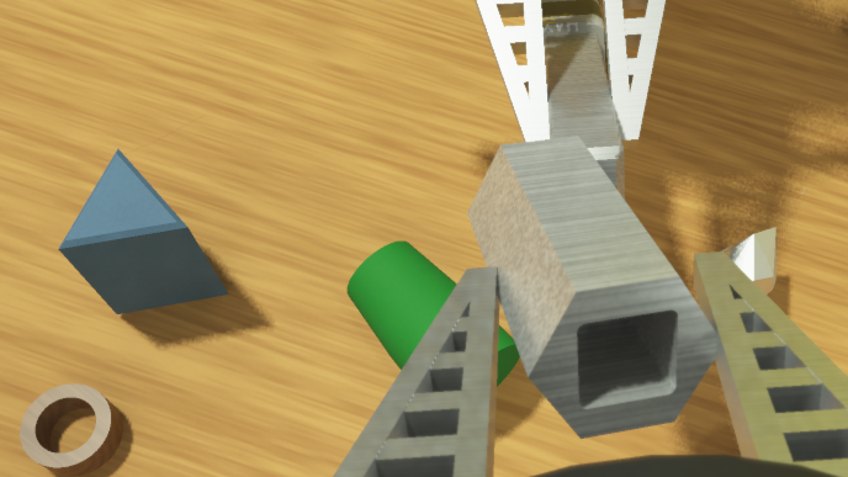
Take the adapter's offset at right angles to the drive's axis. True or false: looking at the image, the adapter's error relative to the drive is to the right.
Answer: False

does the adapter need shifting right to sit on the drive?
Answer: yes

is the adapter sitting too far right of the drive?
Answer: no

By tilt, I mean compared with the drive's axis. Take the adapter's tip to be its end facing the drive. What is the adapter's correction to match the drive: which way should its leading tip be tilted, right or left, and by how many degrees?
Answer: Right, 12 degrees

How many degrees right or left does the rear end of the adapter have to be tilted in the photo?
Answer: 12° left.
